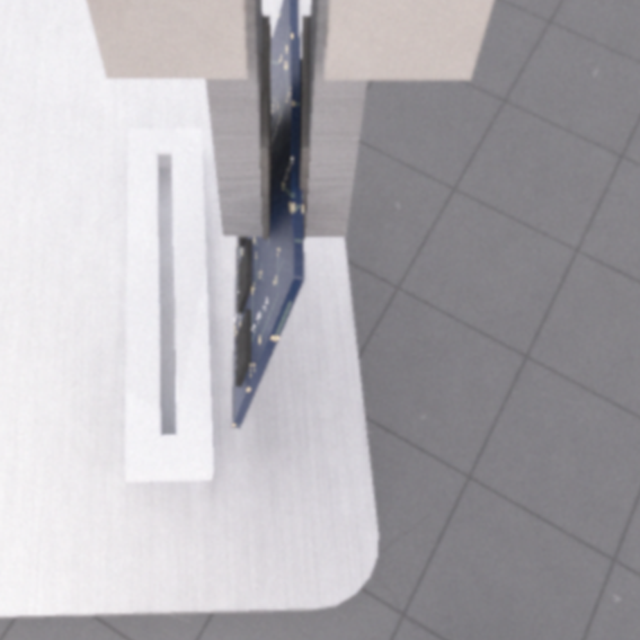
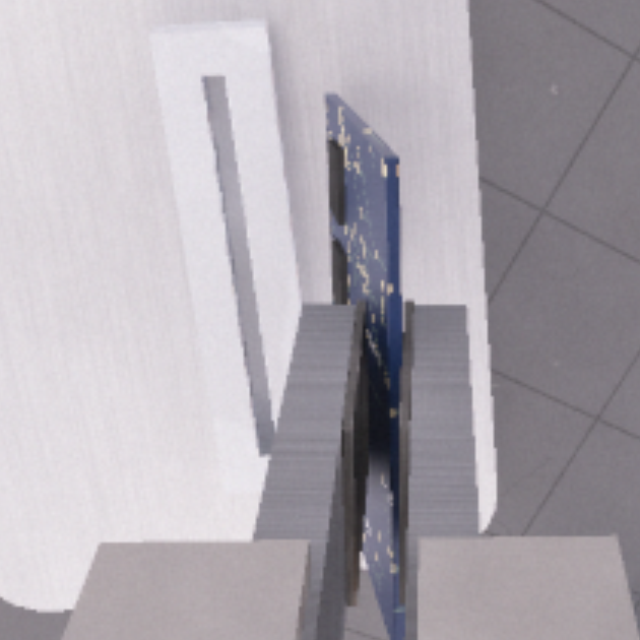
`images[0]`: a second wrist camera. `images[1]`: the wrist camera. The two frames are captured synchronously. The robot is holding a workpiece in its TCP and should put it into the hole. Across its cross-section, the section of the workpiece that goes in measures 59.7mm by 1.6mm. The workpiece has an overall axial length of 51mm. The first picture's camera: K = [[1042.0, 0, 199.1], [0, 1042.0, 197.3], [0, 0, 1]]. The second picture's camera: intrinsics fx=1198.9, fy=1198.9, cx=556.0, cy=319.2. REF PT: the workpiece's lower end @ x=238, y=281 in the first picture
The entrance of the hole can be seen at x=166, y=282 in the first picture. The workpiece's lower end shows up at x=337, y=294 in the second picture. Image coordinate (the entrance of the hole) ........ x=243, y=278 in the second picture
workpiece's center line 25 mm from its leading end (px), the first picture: x=264, y=207
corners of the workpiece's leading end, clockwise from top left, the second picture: x=324, y=99, x=336, y=99, x=348, y=469, x=338, y=470
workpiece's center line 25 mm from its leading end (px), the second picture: x=362, y=348
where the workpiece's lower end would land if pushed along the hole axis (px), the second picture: x=336, y=283
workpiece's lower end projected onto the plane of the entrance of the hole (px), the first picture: x=237, y=292
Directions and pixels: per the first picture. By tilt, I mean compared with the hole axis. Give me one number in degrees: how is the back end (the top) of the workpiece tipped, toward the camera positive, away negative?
-5°
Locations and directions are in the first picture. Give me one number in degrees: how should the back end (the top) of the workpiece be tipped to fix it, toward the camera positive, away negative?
+5°
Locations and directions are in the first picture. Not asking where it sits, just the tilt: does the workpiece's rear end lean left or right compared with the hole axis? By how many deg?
6° right
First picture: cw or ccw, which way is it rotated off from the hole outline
cw
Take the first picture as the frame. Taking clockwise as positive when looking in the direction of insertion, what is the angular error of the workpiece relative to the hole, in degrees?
4°
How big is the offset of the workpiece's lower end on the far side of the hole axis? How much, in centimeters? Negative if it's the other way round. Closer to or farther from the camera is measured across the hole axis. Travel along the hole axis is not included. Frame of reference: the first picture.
-0.1
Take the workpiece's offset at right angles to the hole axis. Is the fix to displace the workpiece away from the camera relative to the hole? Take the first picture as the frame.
Yes
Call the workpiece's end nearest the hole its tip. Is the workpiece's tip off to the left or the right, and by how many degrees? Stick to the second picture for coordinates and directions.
The left, 6°
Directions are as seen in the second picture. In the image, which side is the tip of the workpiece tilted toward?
Left
